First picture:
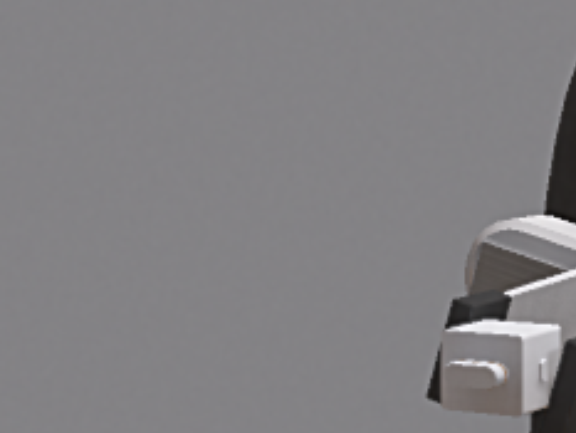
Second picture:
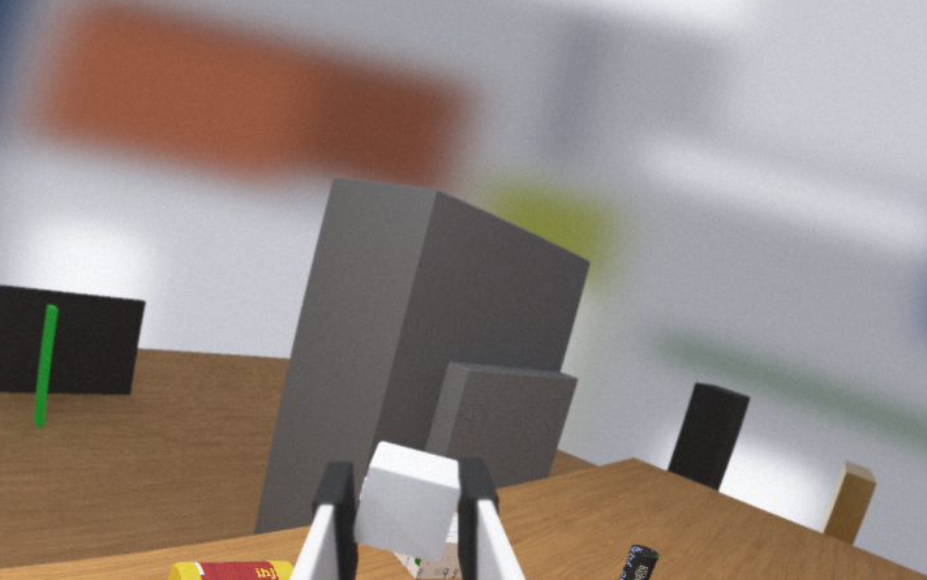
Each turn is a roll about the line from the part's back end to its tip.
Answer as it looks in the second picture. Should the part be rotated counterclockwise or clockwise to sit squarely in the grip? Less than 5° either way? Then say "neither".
Counterclockwise

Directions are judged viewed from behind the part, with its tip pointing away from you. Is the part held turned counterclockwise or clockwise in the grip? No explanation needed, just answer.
Clockwise

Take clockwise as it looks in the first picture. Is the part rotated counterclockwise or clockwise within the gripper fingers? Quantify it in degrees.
Counterclockwise, 16°

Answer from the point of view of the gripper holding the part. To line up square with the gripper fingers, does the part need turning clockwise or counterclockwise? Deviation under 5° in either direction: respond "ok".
Counterclockwise
